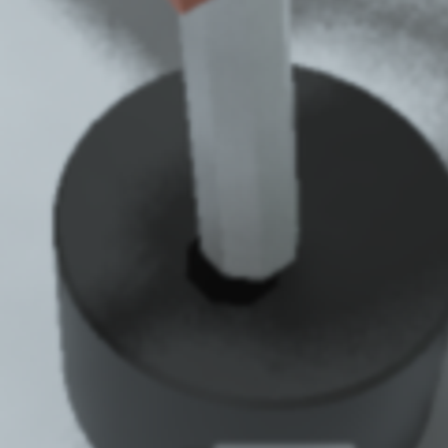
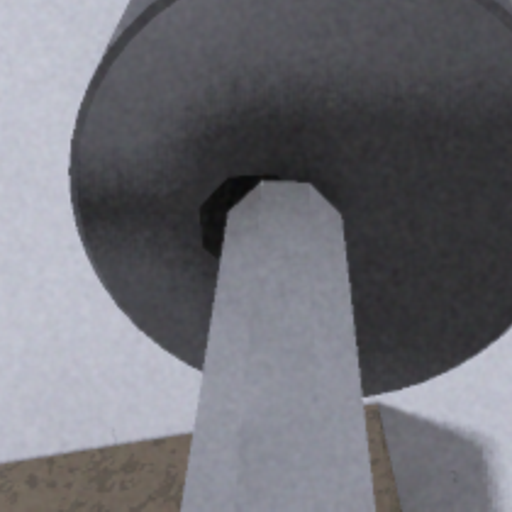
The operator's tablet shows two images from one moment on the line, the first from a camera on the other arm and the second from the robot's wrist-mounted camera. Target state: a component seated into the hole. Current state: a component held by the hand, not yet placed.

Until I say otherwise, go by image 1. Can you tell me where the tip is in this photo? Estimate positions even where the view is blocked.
(250, 242)
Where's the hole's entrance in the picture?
(232, 265)
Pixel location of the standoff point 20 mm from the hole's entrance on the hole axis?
(237, 195)
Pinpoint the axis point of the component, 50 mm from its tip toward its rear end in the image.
(235, 23)
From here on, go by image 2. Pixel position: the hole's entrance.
(256, 225)
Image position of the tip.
(284, 233)
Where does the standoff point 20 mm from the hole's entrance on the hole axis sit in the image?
(249, 325)
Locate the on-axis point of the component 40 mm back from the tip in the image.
(280, 439)
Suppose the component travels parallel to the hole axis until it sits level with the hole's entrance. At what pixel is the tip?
(284, 222)
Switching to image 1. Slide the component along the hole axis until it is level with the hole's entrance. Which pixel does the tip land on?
(249, 251)
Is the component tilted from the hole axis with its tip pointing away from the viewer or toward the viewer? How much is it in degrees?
toward, 5°
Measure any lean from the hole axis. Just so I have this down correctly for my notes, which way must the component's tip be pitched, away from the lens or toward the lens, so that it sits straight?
Away
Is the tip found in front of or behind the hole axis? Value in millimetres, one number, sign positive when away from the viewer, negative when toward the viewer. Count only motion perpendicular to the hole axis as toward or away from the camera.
3
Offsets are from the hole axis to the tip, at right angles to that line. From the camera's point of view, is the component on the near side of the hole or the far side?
The far side.
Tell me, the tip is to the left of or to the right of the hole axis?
right
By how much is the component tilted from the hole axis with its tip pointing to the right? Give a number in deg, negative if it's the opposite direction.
5
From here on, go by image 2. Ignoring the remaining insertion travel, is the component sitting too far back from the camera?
No.
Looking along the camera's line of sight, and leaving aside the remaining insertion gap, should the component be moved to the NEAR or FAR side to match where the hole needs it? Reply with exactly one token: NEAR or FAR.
FAR
